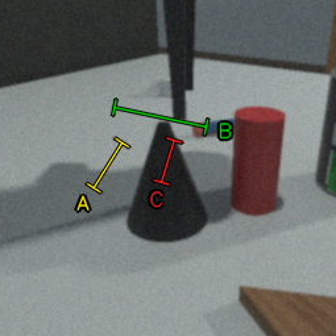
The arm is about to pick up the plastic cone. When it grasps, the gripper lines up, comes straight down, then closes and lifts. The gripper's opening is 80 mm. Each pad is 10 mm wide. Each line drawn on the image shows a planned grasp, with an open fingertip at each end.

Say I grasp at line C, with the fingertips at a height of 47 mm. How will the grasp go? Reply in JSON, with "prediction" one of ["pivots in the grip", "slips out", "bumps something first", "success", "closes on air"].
{"prediction": "success"}
